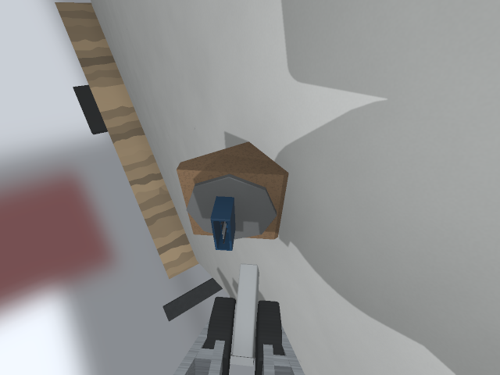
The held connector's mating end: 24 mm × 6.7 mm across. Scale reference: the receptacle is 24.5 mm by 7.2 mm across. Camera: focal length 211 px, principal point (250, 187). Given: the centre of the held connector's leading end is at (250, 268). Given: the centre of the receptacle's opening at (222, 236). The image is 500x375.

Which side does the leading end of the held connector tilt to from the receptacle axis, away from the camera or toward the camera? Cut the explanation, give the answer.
Toward

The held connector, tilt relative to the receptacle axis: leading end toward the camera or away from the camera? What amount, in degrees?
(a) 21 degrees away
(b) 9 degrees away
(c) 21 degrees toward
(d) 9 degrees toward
c

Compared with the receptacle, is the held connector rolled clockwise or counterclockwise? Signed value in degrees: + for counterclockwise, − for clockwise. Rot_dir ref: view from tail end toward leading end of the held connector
3

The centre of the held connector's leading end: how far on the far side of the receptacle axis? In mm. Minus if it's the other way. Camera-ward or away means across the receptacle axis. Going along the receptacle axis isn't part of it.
-9

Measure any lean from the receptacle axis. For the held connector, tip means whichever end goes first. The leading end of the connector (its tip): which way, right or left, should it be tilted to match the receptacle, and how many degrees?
Right, 2°

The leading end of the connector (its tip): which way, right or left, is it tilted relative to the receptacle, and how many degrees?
Left, 2°

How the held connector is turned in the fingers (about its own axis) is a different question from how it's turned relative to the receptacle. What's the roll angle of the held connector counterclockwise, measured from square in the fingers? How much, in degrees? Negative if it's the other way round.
4

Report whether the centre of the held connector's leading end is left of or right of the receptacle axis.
Right

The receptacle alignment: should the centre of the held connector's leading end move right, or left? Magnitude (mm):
Left, 15 mm
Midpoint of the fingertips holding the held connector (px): (246, 315)
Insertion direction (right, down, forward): [0.06, -0.66, 0.75]
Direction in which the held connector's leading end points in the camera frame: [0.07, -0.88, 0.46]
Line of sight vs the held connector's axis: 83 degrees
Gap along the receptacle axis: 20 mm
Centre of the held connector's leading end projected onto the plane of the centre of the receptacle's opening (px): (253, 229)
